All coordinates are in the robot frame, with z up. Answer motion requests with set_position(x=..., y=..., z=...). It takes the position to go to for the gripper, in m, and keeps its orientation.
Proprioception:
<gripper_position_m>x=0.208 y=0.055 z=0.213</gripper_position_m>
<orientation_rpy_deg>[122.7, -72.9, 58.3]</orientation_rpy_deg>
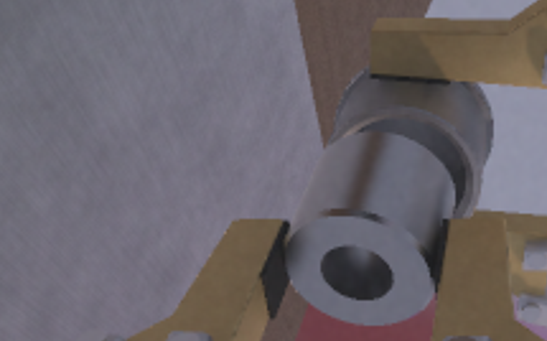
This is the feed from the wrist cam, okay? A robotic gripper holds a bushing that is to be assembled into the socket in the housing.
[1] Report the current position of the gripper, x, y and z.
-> x=0.208 y=0.055 z=0.213

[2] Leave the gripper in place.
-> set_position(x=0.208, y=0.055, z=0.213)

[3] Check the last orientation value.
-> [122.7, -72.9, 58.3]
